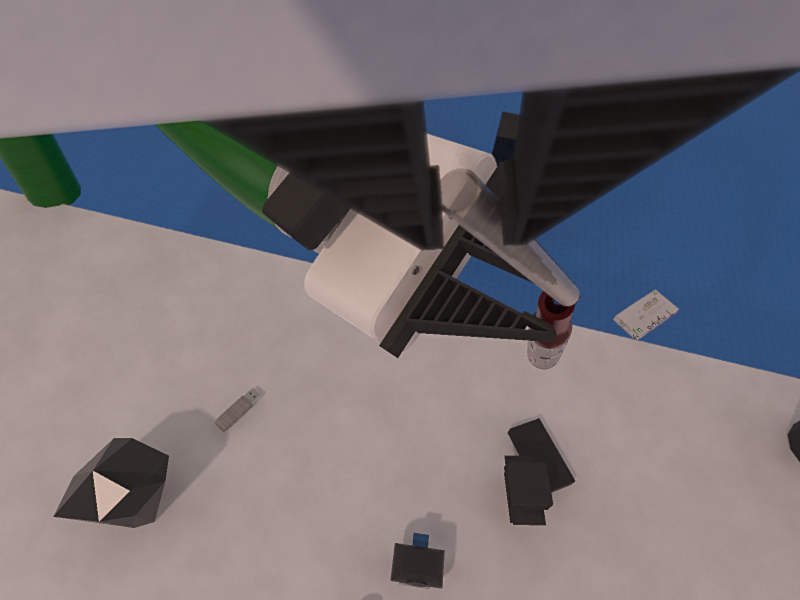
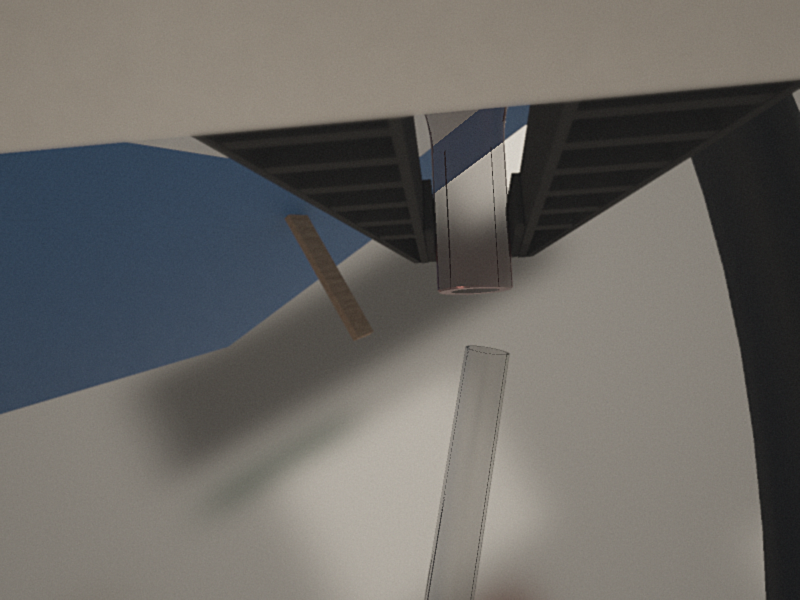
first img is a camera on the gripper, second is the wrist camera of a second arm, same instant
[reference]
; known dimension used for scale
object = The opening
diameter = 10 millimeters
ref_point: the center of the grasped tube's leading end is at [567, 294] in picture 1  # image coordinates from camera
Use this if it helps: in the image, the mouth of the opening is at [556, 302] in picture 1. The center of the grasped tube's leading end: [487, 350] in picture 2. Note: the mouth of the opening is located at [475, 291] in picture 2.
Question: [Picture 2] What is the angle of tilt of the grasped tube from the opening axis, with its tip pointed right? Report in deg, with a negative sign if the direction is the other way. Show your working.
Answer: Tip at [487, 350]
30 mm back along its center line: [464, 497]
If it were straight, that would be at [495, 495]
The difference has a component of 30.2 px left
At about 4.97 px/mm, that's 30.2 / 4.97 = 6.1 mm
Its rear end leans asin(6.1 / 30) = 12° that way, so its tip points right
Final answer: 12
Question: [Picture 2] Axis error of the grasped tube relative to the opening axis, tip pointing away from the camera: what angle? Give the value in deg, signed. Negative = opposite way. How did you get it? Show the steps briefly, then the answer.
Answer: If it were straight, the grasped tube would be seen about 91° from end-on
It's seen about 82° from end-on
Its rear end leans 91 - 82 = 9° towards the camera, so its tip points away from the camera
Final answer: 9
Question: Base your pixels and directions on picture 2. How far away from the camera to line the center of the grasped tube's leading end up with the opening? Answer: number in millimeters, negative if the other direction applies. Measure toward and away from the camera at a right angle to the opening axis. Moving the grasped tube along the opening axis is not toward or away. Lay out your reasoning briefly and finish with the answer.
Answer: Picture 2: tip at [487, 350], opening at [475, 291]
Picture 1: tip at [567, 294], opening at [556, 302]
Let g be the gap along the axis, d the offset away from picture 2's camera, and s the offset to the right in picture 2
s ≈ 1.9 mm
In picture 2 it looks 12.7 mm out along the axis: 1.0 g + 0.09 d = 12.7
In picture 1 it looks 3.4 mm across the axis (right is positive): 0.97 d + 0.24 s = 3.4
Solving: g = 12.4 mm, d = 3.0 mm
Final answer: -3.0
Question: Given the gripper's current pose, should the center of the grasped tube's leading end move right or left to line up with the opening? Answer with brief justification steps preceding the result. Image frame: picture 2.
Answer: Tip at [487, 350], opening at [475, 291]
Gap along the axis ≈ 12.5 mm
Pushed straight in, it lands at [484, 291]
Its miss has a component of 9.2 px right
Scale that way ≈ 4.8 px/mm
Offset = 9.2 / 4.8 = 1.9 mm
Final answer: left
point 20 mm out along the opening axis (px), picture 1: [559, 290]
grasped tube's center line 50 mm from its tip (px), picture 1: [541, 270]
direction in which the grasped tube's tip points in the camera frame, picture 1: [0.46, 0.14, 0.87]
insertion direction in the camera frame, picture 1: [0.23, 0.25, 0.94]
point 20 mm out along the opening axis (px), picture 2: [480, 387]
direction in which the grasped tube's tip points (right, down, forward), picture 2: [0.19, -0.96, 0.20]
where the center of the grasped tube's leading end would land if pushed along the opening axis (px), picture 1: [565, 302]
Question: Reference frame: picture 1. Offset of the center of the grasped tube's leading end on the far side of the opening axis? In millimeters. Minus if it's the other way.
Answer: 1.2
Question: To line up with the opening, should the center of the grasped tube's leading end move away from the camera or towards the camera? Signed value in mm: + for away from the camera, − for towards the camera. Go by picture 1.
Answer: -1.2
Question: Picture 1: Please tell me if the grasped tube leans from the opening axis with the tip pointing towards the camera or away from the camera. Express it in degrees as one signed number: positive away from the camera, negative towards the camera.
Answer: 10
